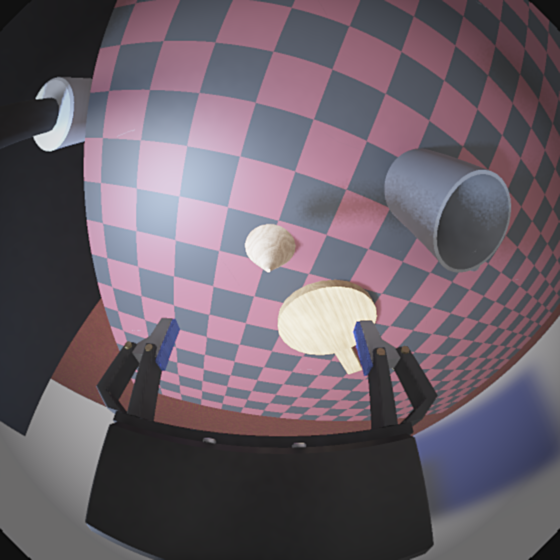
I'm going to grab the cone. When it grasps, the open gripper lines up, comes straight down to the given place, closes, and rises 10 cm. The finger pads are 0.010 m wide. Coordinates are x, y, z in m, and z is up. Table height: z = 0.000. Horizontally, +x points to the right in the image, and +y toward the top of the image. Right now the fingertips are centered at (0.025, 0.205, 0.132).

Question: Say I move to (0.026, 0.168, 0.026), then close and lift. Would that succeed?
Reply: No.

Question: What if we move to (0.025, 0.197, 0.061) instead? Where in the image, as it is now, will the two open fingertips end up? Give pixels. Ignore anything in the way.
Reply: (207, 269) and (332, 269)

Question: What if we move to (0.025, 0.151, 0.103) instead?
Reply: (205, 341) and (332, 343)

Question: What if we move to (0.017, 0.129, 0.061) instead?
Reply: (212, 322) and (315, 324)

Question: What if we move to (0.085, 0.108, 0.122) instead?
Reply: (275, 386) and (385, 380)

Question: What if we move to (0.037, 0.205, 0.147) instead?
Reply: (189, 345) and (379, 345)

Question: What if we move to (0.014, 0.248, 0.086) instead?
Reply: (171, 228) and (332, 226)

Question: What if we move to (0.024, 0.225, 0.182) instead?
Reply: (131, 374) and (386, 382)

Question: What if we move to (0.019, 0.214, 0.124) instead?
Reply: (169, 305) and (344, 307)
